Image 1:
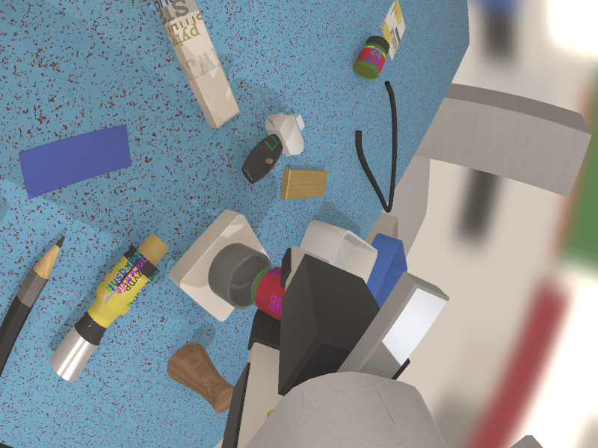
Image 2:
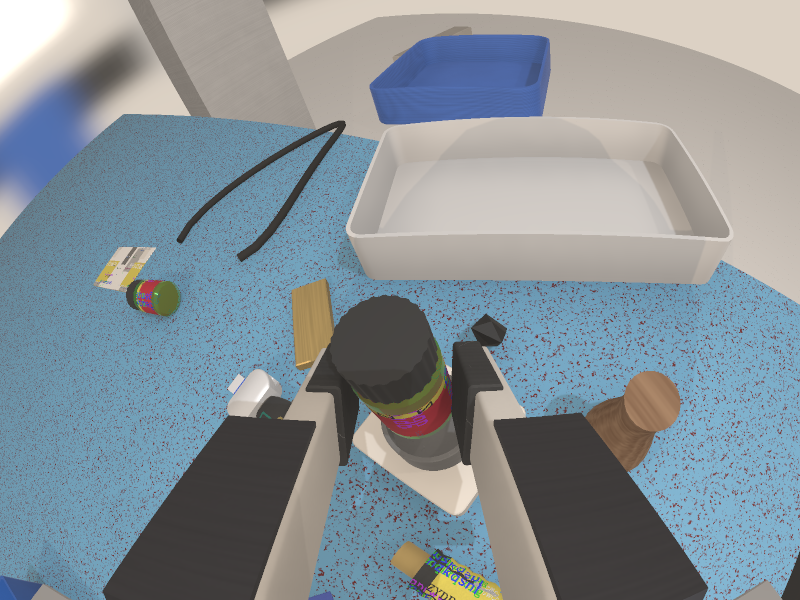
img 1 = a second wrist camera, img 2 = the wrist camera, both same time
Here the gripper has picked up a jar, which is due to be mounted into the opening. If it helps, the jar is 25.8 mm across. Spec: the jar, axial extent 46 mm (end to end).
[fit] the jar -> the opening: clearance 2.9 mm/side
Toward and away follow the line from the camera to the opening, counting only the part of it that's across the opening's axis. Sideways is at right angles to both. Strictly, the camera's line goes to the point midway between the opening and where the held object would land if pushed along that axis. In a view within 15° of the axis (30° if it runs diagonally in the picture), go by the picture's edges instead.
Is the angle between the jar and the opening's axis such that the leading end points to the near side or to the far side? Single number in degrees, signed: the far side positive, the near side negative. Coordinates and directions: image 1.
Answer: 0.8
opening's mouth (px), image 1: (251, 281)
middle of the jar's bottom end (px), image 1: (265, 285)
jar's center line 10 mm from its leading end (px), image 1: (278, 292)
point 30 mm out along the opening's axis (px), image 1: (292, 304)
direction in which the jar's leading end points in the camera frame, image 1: [-0.79, -0.26, 0.56]
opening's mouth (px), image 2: (427, 414)
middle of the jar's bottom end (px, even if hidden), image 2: (418, 403)
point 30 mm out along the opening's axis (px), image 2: (411, 382)
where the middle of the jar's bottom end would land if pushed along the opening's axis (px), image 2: (422, 412)
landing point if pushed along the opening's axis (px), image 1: (253, 278)
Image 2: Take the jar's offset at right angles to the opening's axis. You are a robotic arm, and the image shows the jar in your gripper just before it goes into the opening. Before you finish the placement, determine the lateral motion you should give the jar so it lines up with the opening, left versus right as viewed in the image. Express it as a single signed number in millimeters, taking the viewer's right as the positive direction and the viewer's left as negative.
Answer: +1.2 mm
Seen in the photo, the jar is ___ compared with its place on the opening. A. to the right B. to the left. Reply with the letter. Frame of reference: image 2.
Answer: B
